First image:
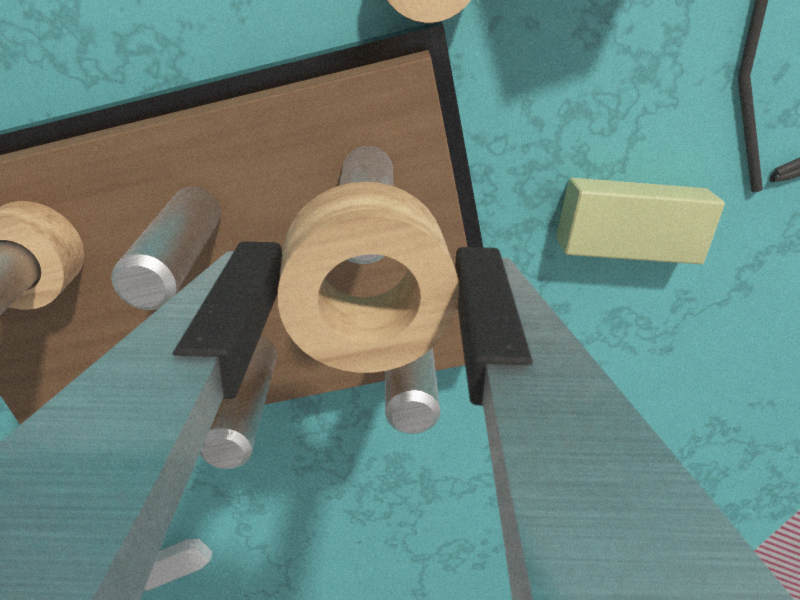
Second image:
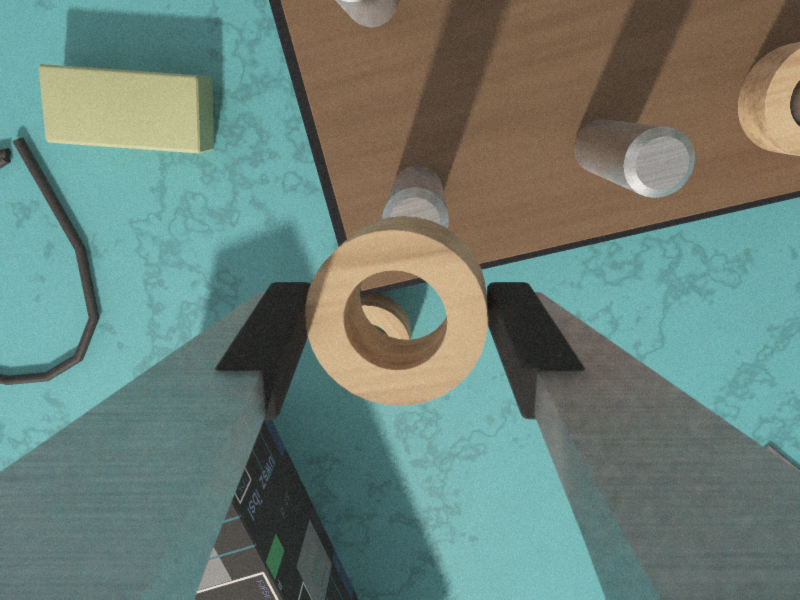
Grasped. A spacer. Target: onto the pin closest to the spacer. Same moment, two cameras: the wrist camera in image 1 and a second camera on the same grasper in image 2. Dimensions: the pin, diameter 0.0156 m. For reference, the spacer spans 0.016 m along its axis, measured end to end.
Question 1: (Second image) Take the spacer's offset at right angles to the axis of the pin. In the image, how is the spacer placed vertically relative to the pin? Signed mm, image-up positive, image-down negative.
-8.6 mm

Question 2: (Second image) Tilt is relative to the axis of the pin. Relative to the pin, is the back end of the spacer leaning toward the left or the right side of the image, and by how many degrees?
Toward the left side, 5 degrees

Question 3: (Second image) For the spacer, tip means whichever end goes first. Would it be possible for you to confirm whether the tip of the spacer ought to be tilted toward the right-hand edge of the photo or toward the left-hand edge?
It ought to be tilted toward the left-hand edge.

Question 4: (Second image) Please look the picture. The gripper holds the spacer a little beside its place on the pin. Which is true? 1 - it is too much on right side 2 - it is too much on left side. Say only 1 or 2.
2

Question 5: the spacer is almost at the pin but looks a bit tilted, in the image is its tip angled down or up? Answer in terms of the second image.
its tip is angled down.

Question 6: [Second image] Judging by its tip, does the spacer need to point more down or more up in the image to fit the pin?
up

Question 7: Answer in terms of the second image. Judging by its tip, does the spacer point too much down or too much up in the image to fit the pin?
down
